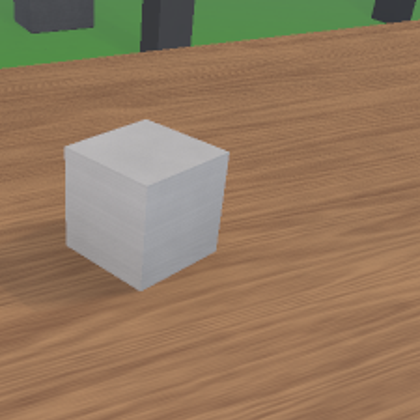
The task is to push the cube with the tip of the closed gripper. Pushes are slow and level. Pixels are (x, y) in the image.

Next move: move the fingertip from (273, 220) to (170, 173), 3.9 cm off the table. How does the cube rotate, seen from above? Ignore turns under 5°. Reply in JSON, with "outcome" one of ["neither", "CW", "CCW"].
{"outcome": "neither"}
